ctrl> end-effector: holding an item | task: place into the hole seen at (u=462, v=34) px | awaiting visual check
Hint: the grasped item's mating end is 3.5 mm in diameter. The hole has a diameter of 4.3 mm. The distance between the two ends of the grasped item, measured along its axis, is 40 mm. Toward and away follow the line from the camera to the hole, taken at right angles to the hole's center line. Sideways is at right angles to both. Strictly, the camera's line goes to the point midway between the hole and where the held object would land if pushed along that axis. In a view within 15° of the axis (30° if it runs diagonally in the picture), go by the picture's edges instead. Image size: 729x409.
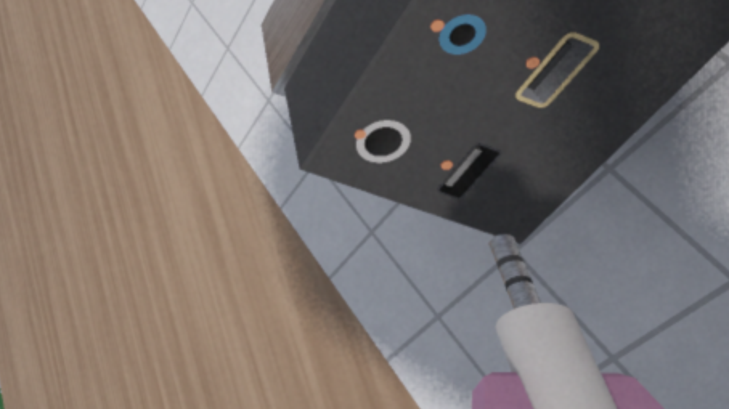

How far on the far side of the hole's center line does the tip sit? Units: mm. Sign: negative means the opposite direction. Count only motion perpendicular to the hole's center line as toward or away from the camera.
16.0
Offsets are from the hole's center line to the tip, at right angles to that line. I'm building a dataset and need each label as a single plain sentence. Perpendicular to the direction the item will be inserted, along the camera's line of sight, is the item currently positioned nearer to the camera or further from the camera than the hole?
It is positioned further from the camera.
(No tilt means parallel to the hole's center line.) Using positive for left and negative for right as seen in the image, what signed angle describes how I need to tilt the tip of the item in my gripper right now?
4.6°
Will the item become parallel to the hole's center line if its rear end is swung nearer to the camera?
yes
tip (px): (500, 238)
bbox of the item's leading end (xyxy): [491, 233, 509, 243]
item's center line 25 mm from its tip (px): (566, 402)
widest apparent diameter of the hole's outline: 28 px
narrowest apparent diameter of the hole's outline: 21 px
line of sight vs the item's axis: 56.1°
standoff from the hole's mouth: 29.4 mm
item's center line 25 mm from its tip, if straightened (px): (576, 387)
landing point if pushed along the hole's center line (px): (442, 126)
